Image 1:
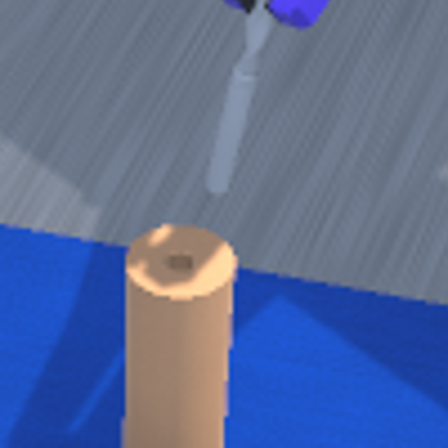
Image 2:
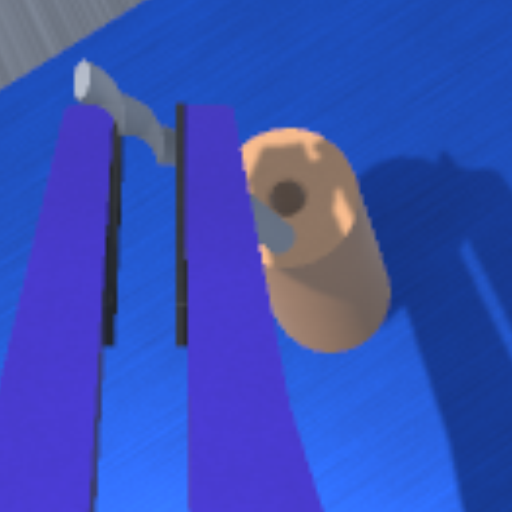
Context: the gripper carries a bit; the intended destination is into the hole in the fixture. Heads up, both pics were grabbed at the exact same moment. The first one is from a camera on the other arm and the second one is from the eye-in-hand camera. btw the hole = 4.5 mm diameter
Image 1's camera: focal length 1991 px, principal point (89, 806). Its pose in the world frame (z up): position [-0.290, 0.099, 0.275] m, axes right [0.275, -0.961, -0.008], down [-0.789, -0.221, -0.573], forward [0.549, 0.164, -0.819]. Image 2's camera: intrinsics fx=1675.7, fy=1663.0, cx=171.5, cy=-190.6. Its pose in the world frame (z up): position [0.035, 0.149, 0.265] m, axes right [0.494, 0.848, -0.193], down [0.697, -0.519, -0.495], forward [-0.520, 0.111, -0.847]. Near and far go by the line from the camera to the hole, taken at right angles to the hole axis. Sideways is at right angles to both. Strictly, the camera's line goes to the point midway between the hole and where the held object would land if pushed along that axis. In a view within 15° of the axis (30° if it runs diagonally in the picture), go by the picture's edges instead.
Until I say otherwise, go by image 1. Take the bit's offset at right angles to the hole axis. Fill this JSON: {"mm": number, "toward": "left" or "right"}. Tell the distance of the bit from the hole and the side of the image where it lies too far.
{"mm": 5, "toward": "right"}

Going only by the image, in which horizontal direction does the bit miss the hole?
Rightward

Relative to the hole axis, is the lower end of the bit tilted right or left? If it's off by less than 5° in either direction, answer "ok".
left

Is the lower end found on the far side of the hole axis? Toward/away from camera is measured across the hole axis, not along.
yes

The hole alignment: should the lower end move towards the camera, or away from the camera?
towards

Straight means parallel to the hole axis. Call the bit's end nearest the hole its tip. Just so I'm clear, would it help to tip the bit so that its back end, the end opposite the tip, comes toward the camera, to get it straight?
No

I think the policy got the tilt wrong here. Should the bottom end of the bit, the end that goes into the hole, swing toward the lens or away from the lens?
toward
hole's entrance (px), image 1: (180, 260)
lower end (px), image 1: (216, 186)
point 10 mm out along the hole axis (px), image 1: (182, 211)
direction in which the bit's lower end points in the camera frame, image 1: [-0.12, 0.44, 0.89]
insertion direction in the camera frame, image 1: [0.01, 0.57, 0.82]
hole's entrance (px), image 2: (286, 196)
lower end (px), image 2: (280, 238)
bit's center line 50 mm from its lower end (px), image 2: (106, 99)
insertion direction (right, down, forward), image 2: [0.19, 0.50, 0.85]
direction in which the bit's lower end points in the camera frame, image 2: [0.39, 0.47, 0.79]
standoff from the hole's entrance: 10 mm
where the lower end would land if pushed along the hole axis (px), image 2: (292, 261)
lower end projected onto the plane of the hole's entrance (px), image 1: (213, 236)
